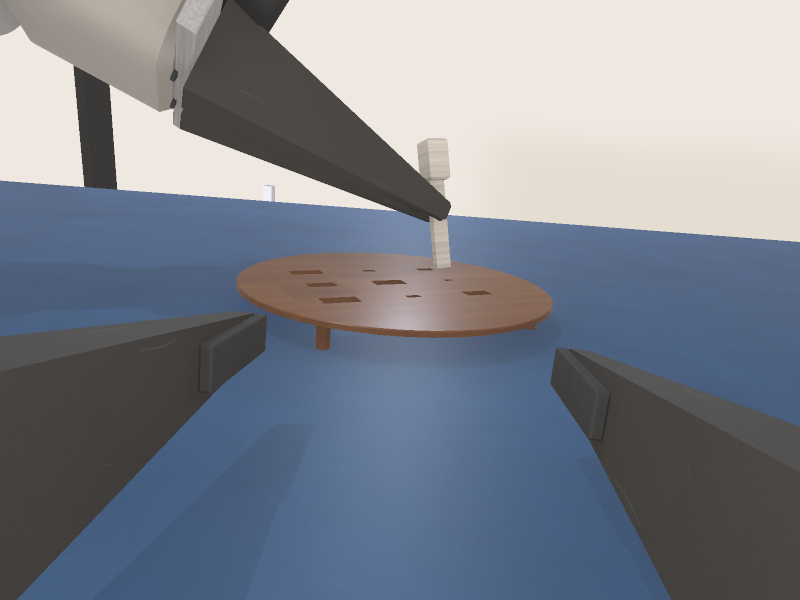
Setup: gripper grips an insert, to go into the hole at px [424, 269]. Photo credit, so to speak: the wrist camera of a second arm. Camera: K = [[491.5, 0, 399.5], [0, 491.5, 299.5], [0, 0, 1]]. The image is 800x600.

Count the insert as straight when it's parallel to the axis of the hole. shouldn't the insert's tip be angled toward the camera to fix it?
no
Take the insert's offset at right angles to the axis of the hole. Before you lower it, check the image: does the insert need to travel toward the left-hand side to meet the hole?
Yes
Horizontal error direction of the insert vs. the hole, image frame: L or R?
R
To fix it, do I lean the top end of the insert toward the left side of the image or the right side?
Right side
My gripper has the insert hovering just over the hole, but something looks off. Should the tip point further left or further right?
Further left.
